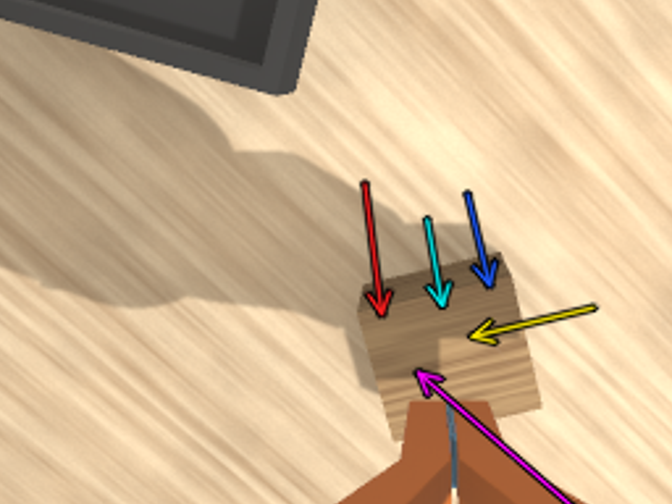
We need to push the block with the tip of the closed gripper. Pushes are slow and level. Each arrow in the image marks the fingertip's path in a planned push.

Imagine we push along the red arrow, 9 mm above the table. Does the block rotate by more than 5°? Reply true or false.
true
